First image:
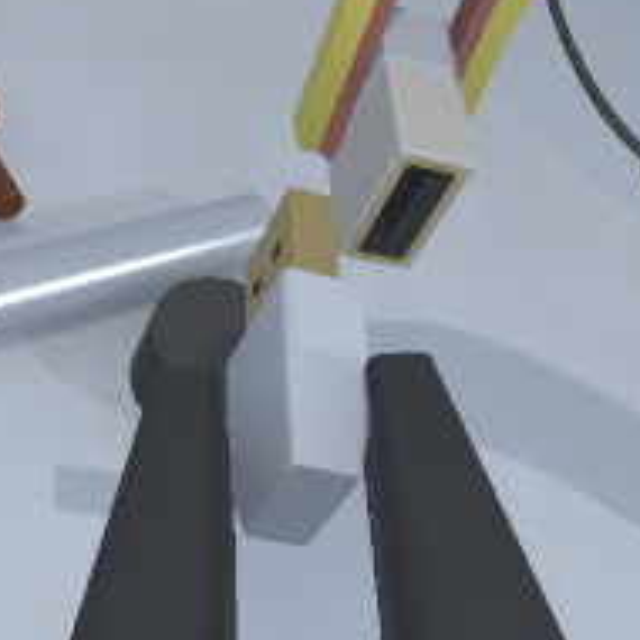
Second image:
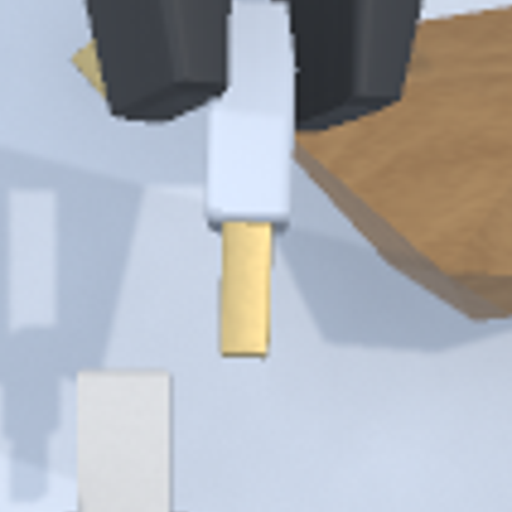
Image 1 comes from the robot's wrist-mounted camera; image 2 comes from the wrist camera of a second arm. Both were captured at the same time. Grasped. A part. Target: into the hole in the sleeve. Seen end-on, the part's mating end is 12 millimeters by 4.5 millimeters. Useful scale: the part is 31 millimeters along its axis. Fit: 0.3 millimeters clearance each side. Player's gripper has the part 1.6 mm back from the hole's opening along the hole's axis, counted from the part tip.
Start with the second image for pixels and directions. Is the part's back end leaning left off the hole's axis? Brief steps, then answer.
Tip at (244, 356)
30 mm back along its center line: (253, 30)
If it were straight, that would be at (244, 31)
The difference has a component of 9.3 px right
At about 10.85 px/mm, that's 9.3 / 10.85 = 0.9 mm
Its back end leans asin(0.9 / 30) = 2° that way, so its tip points left
Answer: No
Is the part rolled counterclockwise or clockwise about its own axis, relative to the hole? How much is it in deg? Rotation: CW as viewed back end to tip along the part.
Clockwise, 3°
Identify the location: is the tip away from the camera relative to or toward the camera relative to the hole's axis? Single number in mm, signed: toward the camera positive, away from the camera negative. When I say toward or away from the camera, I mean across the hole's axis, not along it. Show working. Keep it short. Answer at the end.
The second image: tip at (244, 356), hole at (125, 373)
The first image: tip at (287, 232), hole at (404, 214)
Let g be the gap along the axis, d the offset away from the second image's camera, and s the offset to the right in the second image
s ≈ 10.8 mm
In the second image it looks 1.5 mm out along the axis: 1.0 g - 0.04 d = 1.5
In the first image it looks -0.2 mm out along the axis: 0.72 g + 0.59 d - 0.36 s = -0.2
Solving: g = 1.7 mm, d = 4.2 mm
Answer: -4.2
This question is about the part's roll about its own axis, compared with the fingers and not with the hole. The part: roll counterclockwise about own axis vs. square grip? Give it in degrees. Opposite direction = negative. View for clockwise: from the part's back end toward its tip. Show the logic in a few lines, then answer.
Across its tip, its midline runs from (219, 356) to (268, 357)
Square in the fingers, that would run from (221, 356) to (266, 357)
So it's rolled about 25° clockwise
Answer: -25
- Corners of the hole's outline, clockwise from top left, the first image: (408, 163), (456, 174), (401, 260), (356, 250)
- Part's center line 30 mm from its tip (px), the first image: (299, 493)
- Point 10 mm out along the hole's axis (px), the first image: (417, 291)
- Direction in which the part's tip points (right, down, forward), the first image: [0.02, -0.77, 0.64]
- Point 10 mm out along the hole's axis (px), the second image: (125, 262)
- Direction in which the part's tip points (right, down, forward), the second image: [-0.03, 1.00, 0.05]
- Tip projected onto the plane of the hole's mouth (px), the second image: (244, 374)
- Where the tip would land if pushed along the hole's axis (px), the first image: (286, 220)
